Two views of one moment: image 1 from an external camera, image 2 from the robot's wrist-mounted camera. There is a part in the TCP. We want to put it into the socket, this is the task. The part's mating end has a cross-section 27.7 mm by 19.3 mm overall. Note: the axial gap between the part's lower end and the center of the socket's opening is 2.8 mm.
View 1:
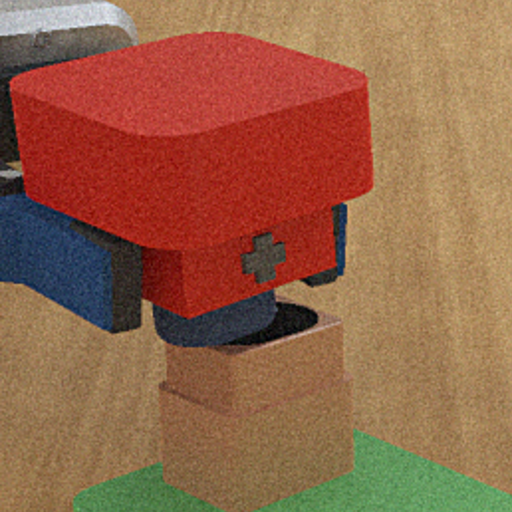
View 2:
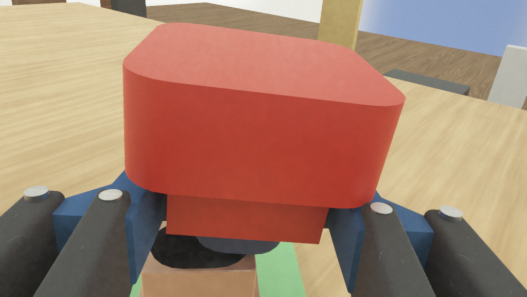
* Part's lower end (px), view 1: [216, 324]
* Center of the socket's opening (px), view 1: [255, 323]
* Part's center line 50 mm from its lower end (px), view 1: [193, 108]
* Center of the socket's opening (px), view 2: [201, 242]
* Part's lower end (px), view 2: [238, 233]
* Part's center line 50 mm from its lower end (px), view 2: [260, 78]
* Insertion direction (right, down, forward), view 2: [-0.07, 0.89, 0.46]
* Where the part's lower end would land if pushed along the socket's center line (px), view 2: [237, 240]
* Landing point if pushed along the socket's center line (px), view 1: [217, 336]
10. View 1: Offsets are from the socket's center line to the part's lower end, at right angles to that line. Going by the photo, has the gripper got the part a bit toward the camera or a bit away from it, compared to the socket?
A bit toward the camera, 7.9 mm.
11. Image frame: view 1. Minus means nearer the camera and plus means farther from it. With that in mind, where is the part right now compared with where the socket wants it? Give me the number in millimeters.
-7.9 mm
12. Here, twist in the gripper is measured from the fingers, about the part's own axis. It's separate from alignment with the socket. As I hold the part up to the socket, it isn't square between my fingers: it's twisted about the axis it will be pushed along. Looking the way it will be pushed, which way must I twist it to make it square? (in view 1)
Clockwise
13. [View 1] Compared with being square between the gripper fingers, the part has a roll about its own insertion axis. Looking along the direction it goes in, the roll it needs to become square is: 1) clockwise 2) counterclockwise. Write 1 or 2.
1
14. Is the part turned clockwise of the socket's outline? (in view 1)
Yes.
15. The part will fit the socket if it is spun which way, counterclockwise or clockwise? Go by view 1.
counterclockwise
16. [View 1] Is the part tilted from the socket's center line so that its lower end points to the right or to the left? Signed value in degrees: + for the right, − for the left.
3
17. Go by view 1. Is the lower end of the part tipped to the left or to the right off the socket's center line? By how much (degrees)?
Right, 3 degrees
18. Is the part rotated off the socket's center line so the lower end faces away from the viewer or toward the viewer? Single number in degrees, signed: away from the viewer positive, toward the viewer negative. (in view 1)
3
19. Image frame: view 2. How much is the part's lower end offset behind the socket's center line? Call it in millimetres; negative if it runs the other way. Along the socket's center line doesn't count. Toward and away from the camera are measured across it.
1.1
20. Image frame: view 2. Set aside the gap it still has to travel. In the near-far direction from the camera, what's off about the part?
It's too far from the camera.
